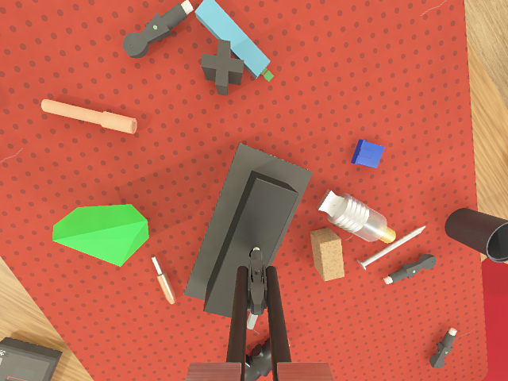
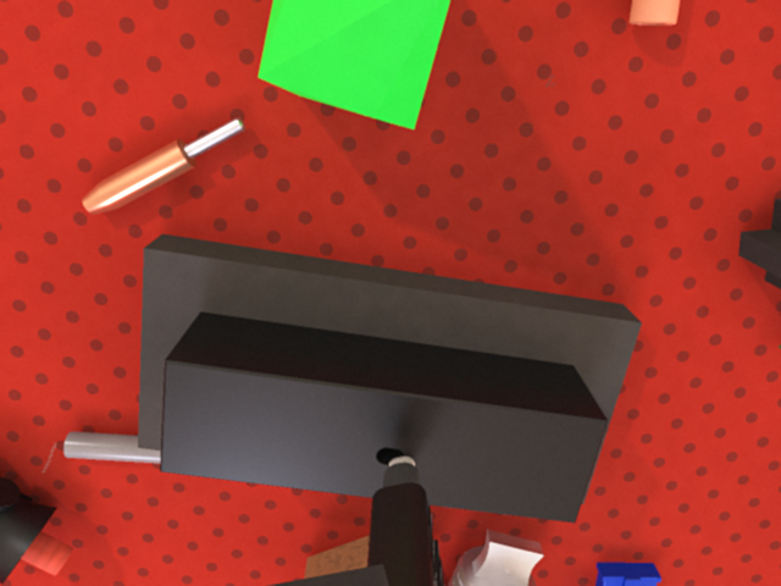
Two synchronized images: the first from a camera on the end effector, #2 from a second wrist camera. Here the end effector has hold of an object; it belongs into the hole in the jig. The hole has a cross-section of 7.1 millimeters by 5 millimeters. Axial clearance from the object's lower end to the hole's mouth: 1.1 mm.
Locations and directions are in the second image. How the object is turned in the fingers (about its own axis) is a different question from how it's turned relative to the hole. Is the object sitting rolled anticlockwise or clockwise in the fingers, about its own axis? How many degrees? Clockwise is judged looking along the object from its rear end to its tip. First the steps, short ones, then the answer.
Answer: Across its tip, its midline runs from [389, 467] to [414, 462]
Square in the fingers, that would run from [389, 467] to [414, 462]
So it's rolled about 0°
Final answer: 0°

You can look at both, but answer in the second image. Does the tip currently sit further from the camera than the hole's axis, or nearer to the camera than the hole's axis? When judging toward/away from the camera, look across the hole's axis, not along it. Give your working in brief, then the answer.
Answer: The second image: tip at [401, 464], hole at [390, 456]
The first image: tip at [256, 251], hole at [253, 253]
Let g be the gap along the axis, d the offset away from the second image's camera, and s the offset to the right in the second image
s ≈ 2.9 mm
In the second image it looks 2.0 mm out along the axis: 0.57 g + 0.82 d - 0.01 s = 2.0
In the first image it looks 2.6 mm across the axis (right is positive): 0.94 d + 0.35 s = 2.6
Solving: g = 1.1 mm, d = 1.7 mm
Final answer: Further

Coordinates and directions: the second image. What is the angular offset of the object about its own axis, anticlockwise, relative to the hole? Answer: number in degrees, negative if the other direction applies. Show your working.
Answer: Across its tip, its midline runs from [389, 467] to [414, 462]
Matched to the hole, that would run from [389, 462] to [414, 466]
So it's rolled about 21° anticlockwise
Final answer: 21

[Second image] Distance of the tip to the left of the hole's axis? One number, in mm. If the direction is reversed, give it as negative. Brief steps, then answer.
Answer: Tip at [401, 464], hole at [390, 456]
Gap along the axis ≈ 1.1 mm
Pushed straight in, it lands at [401, 462]
Its miss has a component of 11.3 px to the right
Scale that way ≈ 3.93 px/mm
Offset = 11.3 / 3.93 = 2.9 mm
Final answer: -2.9
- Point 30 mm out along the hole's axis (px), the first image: [258, 279]
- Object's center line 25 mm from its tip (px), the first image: [256, 272]
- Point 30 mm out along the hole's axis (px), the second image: [391, 540]
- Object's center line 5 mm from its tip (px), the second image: [401, 475]
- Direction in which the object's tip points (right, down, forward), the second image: [0.00, -0.25, 0.97]
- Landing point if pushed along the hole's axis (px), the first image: [256, 250]
